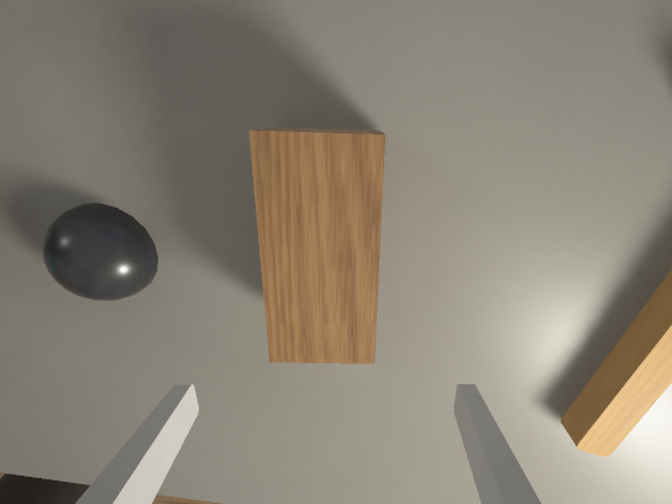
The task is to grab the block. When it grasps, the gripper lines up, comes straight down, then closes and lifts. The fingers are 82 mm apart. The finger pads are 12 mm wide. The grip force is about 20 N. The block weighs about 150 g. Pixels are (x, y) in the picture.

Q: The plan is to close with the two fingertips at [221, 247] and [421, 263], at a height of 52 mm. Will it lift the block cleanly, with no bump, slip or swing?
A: No
